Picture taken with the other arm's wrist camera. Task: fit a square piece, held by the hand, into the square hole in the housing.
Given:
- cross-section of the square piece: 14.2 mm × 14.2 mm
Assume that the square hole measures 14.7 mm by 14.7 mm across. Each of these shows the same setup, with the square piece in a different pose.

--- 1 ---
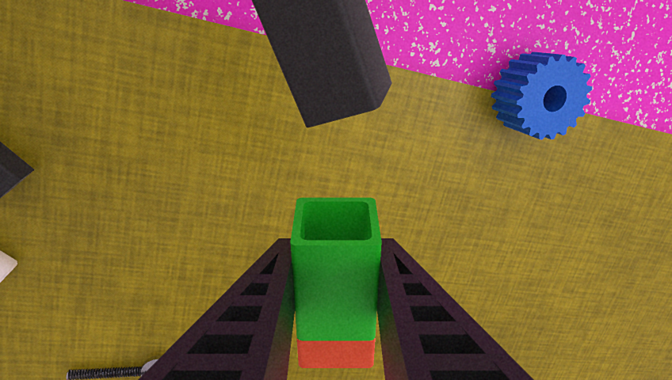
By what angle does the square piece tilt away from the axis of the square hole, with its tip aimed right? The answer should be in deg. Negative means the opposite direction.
21

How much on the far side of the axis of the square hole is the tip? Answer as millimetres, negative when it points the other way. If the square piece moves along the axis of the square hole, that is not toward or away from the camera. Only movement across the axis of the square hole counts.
-0.8

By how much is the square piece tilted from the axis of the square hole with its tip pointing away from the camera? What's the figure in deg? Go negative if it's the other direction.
-3

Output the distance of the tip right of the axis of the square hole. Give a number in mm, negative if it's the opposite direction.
2.6
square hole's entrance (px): x=335, y=219

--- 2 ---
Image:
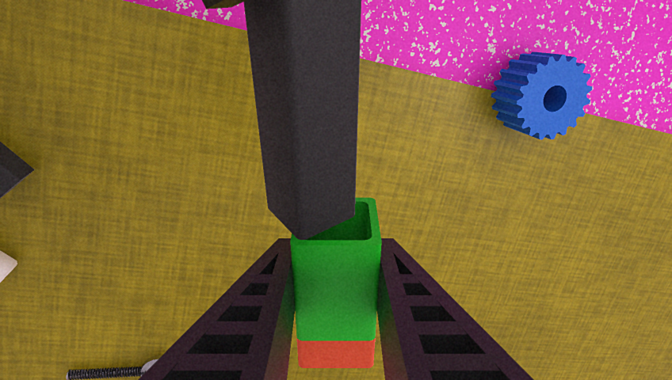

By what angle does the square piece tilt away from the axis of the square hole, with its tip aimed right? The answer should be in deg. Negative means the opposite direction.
0

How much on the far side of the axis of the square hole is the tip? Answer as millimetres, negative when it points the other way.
0.6

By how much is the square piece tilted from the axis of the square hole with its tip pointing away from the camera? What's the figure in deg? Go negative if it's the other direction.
6

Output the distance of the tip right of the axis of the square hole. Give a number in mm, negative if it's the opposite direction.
-5.3
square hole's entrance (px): x=335, y=219

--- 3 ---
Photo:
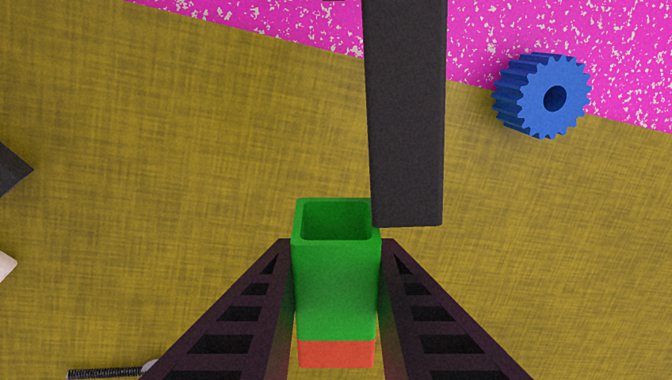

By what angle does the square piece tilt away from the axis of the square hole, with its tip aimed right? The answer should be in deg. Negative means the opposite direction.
5

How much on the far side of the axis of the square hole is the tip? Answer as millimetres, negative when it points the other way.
2.4

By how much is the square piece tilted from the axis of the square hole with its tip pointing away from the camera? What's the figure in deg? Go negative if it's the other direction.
-6

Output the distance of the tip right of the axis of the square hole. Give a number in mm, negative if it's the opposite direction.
14.6
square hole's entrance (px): x=335, y=219

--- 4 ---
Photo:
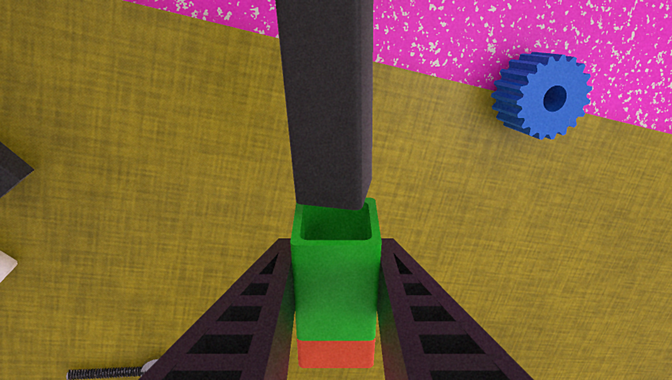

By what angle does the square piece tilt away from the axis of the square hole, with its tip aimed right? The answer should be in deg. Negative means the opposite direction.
2

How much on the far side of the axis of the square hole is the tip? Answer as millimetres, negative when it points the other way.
4.3

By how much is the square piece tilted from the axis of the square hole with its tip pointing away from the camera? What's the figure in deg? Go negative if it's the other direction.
2

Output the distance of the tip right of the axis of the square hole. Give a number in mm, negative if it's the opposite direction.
-0.1
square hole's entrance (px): x=335, y=219

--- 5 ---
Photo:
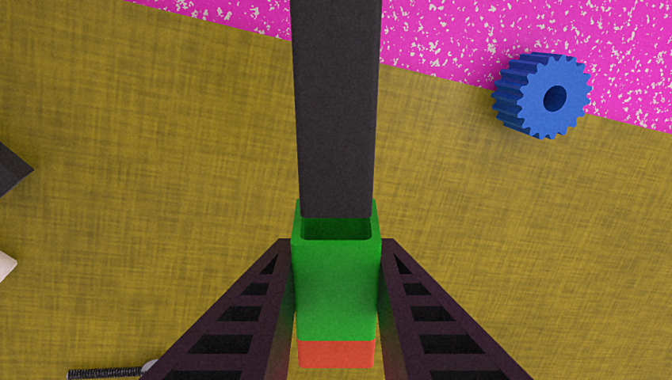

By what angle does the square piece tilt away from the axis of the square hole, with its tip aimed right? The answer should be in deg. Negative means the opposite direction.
0

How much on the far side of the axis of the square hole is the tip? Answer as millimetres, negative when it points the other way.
0.0

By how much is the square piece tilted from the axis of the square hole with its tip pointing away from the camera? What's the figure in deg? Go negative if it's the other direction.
0

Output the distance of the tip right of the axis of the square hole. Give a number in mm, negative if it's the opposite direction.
0.0
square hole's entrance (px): x=335, y=219

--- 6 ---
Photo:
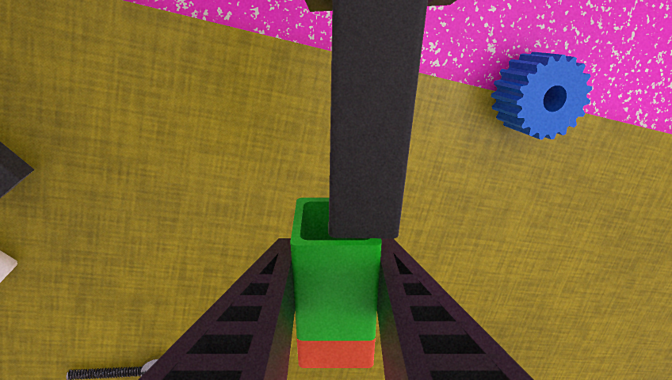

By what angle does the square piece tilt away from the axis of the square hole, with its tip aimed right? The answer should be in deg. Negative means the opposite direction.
-1

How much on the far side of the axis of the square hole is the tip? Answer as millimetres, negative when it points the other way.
0.0

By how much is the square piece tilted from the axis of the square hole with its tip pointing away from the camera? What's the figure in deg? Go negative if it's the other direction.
2

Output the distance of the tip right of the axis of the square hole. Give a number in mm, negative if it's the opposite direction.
5.6
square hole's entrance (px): x=335, y=219

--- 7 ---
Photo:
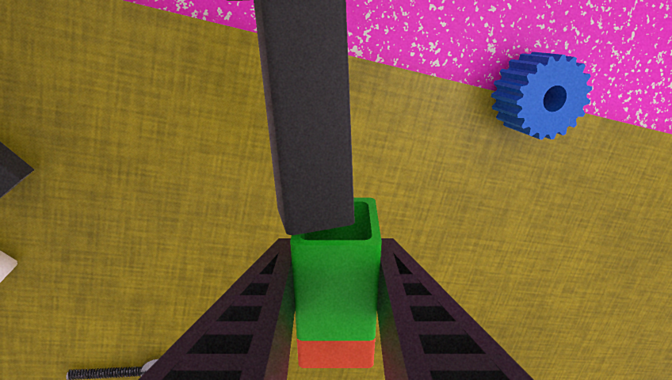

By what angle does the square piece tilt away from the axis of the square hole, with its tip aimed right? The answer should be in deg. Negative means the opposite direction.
3

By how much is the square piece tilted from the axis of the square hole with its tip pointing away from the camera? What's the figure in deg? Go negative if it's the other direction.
-7

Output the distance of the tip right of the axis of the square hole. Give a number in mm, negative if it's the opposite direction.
-4.6
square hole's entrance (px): x=335, y=219

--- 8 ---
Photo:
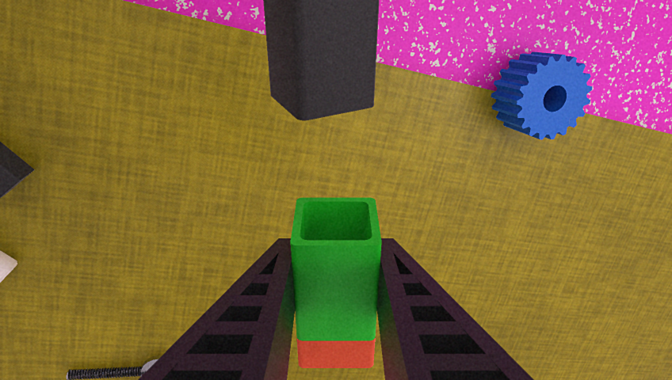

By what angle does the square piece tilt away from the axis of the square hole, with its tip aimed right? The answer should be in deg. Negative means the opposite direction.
0

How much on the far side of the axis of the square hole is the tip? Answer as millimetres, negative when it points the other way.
-3.9

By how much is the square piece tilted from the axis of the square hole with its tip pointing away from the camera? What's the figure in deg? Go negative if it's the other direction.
2

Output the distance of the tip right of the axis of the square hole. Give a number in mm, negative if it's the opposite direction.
-2.7
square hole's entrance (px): x=335, y=219
